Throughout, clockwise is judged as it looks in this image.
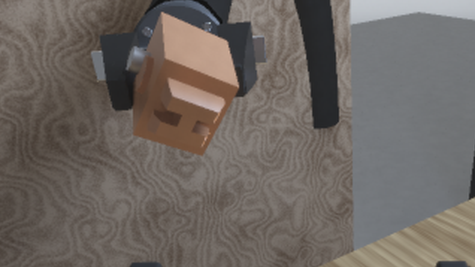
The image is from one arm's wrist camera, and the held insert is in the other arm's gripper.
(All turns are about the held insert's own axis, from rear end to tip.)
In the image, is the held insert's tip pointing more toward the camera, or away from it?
Toward
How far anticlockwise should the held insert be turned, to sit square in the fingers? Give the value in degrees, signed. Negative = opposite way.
31
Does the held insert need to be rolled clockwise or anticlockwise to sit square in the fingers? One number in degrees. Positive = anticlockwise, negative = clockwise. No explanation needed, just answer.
31
